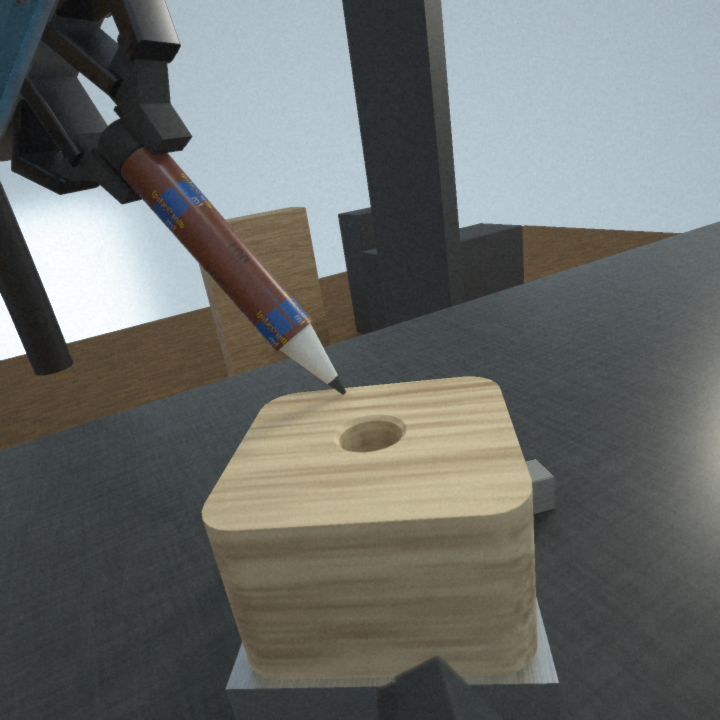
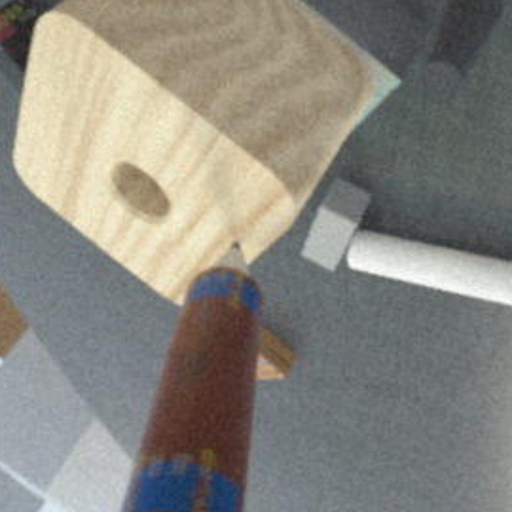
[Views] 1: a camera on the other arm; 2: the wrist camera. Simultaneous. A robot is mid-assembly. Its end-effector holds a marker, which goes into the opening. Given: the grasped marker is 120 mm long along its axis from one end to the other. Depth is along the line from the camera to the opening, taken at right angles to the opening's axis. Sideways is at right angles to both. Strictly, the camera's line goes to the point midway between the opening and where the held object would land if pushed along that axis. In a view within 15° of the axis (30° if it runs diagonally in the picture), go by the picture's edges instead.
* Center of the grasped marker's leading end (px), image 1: (344, 393)
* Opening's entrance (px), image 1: (369, 432)
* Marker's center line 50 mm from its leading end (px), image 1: (254, 289)
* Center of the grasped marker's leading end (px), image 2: (236, 244)
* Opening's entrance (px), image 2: (136, 193)
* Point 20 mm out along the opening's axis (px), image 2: (93, 244)
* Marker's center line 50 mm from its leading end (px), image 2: (211, 363)
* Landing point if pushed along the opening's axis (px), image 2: (237, 242)
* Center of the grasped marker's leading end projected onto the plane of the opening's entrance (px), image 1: (344, 394)

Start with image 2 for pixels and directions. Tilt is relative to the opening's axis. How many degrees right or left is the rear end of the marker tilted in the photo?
7° right.

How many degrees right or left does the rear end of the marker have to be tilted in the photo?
7° left.

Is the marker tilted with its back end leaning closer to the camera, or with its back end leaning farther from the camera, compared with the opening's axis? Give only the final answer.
Closer
